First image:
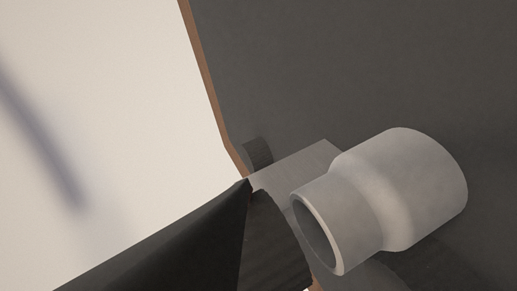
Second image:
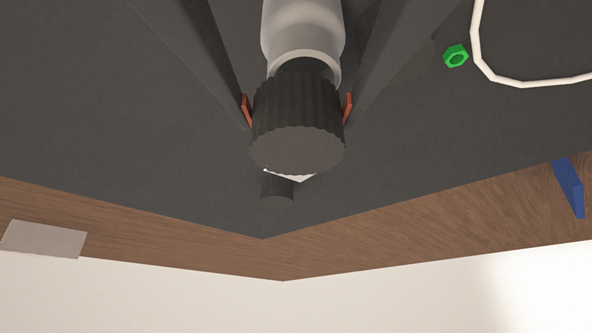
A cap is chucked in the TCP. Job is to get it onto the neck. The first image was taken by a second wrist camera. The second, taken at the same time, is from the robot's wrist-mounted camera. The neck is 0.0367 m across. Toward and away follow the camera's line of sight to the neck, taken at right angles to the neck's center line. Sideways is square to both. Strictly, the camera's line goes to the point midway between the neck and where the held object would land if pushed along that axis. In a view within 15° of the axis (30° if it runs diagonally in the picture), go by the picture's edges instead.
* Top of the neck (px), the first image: (312, 232)
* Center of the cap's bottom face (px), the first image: (283, 234)
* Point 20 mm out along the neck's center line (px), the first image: (270, 257)
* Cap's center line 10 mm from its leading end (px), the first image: (262, 245)
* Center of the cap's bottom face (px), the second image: (296, 103)
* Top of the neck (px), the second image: (304, 81)
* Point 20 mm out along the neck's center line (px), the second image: (305, 112)
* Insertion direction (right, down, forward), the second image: [-0.01, -0.87, 0.49]
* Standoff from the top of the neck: 10.5 mm
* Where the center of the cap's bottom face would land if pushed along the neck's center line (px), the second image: (296, 87)
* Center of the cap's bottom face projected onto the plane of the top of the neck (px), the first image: (304, 222)

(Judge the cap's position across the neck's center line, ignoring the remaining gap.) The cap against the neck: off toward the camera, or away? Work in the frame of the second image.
away

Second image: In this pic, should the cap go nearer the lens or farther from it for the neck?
Nearer

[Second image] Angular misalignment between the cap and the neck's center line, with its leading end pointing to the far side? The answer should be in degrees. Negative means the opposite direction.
-1

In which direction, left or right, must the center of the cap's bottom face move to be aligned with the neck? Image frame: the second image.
Right
